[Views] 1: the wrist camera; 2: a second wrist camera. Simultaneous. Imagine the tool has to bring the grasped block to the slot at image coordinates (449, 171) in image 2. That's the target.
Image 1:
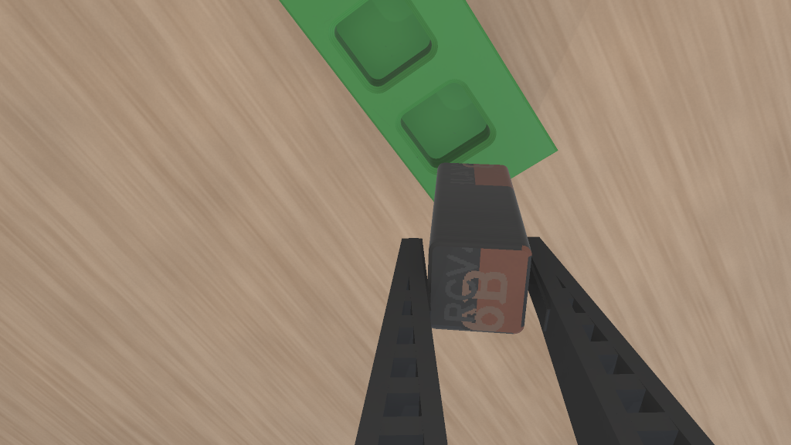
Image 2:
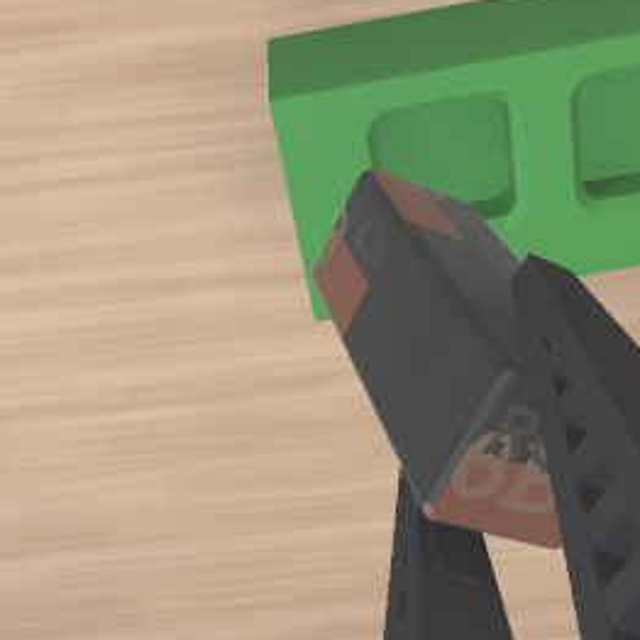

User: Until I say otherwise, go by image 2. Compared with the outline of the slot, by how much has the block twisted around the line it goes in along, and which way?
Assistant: Clockwise, 36°.

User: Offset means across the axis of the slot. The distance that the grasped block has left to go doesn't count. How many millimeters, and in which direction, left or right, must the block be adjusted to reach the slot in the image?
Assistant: 12.3 mm, right
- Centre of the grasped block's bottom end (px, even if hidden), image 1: (471, 196)
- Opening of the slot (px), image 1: (446, 129)
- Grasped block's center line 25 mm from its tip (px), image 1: (473, 227)
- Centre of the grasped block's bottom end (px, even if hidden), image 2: (392, 243)
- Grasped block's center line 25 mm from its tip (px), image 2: (443, 320)
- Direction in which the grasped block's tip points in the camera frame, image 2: [-0.23, -0.47, 0.85]
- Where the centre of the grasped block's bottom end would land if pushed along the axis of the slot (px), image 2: (377, 174)
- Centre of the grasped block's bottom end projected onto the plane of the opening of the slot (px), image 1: (461, 160)

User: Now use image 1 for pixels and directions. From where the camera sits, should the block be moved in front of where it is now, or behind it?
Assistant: in front

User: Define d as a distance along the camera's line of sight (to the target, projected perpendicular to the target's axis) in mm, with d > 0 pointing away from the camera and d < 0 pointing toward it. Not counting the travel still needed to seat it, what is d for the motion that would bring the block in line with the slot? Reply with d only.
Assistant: -12.5
